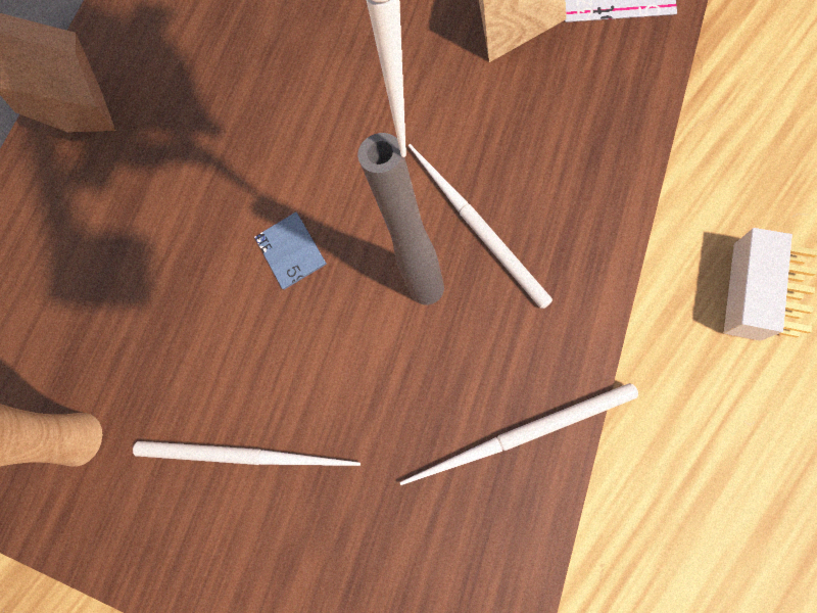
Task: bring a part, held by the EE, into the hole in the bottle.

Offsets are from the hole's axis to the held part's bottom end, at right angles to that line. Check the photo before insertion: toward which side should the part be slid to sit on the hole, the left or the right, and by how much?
The left, 5 mm
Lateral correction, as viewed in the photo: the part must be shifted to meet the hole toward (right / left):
Left
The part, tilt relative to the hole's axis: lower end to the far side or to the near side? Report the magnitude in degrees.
6° to the near side
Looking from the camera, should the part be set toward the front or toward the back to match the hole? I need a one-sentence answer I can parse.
It should be set toward the back.
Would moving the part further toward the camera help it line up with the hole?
No
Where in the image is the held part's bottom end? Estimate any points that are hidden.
[403, 155]
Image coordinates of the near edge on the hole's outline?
[383, 163]
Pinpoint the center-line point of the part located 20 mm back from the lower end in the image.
[395, 95]
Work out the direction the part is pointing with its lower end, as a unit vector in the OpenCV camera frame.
[0.08, 0.39, 0.92]
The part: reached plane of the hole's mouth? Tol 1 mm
yes
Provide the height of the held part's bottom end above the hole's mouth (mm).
0
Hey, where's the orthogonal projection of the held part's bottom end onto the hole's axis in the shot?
[379, 152]
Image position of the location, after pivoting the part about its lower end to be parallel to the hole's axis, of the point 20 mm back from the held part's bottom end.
[390, 105]
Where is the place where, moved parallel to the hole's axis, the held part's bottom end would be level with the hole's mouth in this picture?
[403, 155]
